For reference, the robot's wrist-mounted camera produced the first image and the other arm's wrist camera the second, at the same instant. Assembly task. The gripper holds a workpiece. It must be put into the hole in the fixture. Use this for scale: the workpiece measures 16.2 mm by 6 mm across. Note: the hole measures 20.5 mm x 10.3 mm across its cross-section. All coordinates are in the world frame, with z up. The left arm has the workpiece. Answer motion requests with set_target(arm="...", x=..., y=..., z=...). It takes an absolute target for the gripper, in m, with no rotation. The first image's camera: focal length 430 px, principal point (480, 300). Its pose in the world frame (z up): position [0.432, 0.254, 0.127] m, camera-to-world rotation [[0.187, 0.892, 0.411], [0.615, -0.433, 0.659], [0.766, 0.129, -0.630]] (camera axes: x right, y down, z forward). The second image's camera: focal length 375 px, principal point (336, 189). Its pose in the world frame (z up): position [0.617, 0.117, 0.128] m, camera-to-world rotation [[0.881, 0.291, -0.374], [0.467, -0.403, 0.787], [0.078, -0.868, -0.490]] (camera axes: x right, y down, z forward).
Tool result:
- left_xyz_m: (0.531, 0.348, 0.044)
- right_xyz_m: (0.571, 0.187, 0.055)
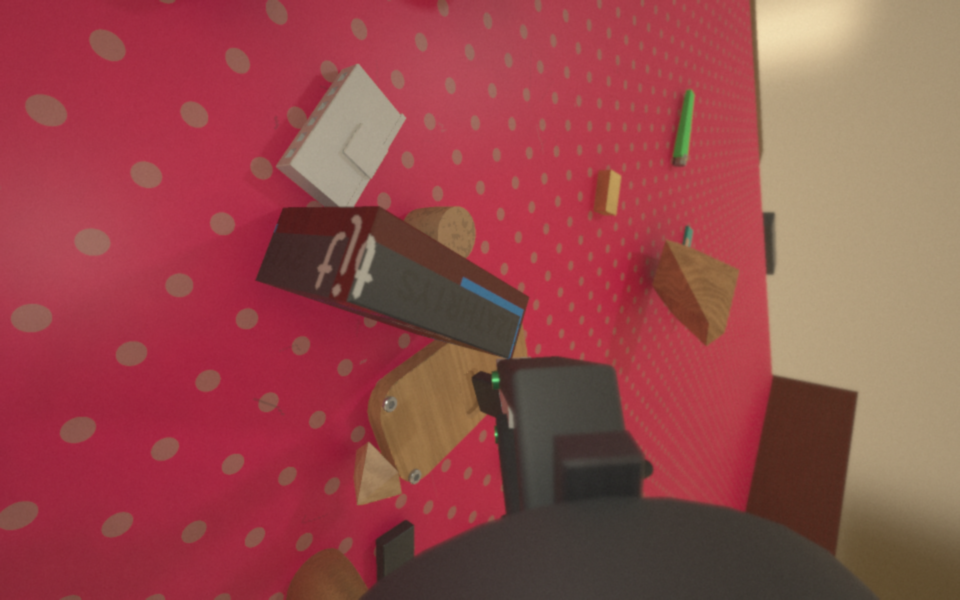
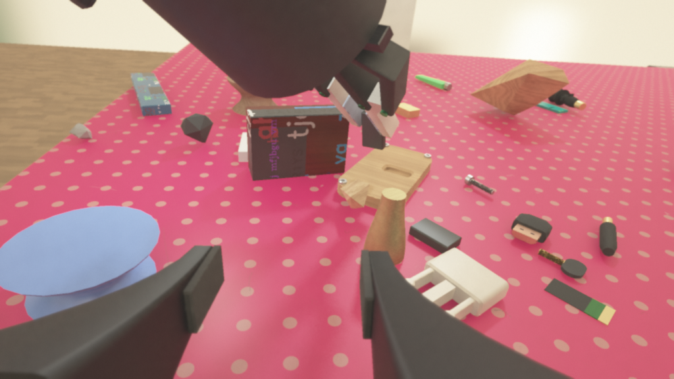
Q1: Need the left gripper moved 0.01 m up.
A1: set_target(arm="left", x=0.531, y=0.348, z=0.054)
